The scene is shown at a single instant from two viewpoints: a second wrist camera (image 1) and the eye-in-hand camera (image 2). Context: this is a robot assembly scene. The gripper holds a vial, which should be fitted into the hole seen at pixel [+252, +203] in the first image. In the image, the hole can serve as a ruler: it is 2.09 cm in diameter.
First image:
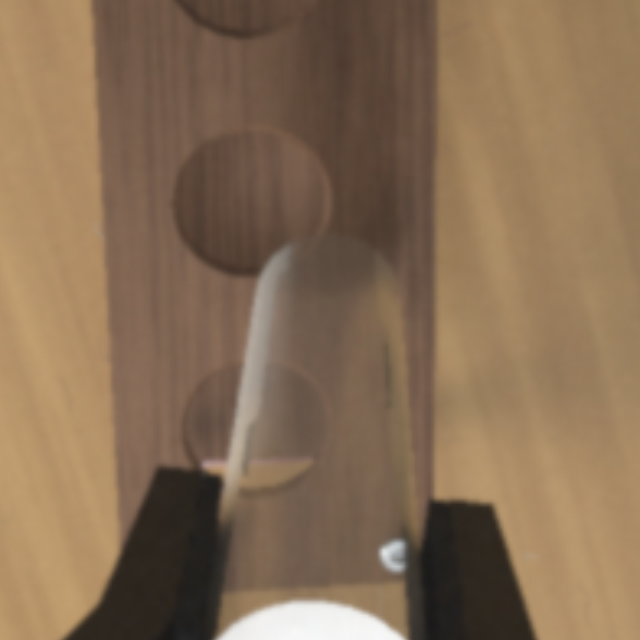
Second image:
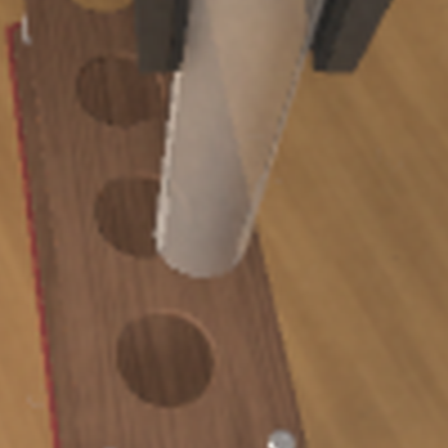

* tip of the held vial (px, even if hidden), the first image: [328, 299]
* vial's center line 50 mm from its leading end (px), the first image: [321, 461]
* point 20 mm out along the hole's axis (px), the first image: [257, 250]
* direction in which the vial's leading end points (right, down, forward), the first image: [0.00, -0.27, 0.96]
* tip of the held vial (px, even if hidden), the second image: [201, 237]
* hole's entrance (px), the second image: [142, 213]
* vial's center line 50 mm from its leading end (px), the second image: [228, 109]
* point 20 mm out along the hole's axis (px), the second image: [155, 169]
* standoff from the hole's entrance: 9.1 mm
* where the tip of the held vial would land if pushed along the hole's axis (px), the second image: [193, 255]
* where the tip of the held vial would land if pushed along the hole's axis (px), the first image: [323, 276]
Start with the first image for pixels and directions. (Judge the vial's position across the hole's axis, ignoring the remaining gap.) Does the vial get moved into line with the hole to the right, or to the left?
left
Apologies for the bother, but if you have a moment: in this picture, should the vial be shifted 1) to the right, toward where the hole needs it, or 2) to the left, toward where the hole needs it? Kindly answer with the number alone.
2
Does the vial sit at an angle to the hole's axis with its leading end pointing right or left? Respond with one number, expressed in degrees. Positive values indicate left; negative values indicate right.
-5.3
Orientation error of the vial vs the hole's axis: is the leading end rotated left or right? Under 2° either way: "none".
right
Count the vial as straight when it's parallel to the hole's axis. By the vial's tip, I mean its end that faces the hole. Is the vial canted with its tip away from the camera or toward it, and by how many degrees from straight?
Tip away from the camera, 1.5°
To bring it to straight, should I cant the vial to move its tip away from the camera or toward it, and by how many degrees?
Tip toward the camera, 1.5°
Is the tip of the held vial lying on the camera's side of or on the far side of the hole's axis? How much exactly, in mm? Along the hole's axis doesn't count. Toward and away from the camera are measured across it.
far side, 12.8 mm
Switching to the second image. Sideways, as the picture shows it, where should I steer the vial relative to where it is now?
Further left
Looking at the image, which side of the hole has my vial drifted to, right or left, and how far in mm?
Right, 14.1 mm
